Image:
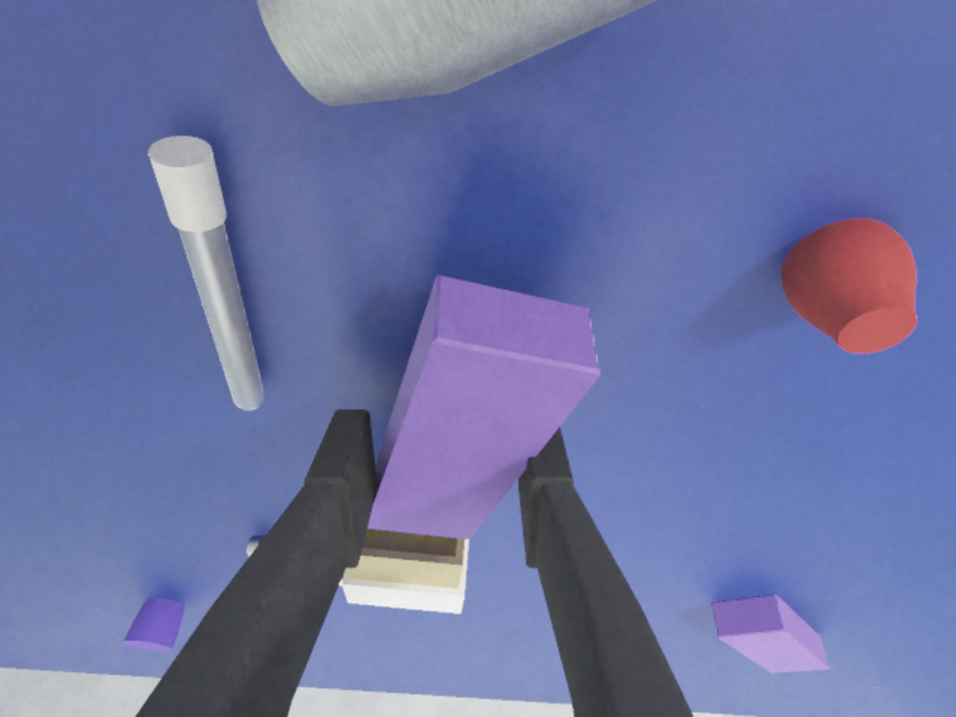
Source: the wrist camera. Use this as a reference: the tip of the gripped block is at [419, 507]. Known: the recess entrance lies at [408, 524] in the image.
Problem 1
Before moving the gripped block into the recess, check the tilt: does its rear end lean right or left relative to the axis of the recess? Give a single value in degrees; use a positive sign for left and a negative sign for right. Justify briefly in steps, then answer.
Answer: Tip at [419, 507]
50 mm back along its center line: [466, 420]
If it were straight, that would be at [420, 413]
The difference has a component of 45.6 px right
At about 4.4 px/mm, that's 45.6 / 4.4 = 10.4 mm
Its rear end leans asin(10.4 / 50) = 12° that way, so its tip points left
So: -12

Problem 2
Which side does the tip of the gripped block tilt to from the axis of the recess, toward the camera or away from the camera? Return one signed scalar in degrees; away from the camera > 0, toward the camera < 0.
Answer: 2

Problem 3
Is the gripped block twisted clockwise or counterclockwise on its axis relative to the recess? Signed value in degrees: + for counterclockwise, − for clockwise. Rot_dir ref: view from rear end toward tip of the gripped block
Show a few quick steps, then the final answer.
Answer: Across its tip, its midline runs from [370, 501] to [467, 513]
Matched to the recess, that would run from [371, 498] to [467, 516]
So it's rolled about 4° counterclockwise
So: 4

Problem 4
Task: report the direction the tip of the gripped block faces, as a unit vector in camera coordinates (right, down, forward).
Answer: [-0.29, 0.60, 0.74]

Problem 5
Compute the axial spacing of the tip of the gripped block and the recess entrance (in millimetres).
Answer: 13.3 mm

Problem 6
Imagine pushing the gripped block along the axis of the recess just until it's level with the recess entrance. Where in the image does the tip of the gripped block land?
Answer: [419, 525]

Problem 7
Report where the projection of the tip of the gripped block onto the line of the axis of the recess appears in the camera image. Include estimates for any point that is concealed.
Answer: [407, 506]

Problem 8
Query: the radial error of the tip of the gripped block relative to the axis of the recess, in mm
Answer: 3.7 mm
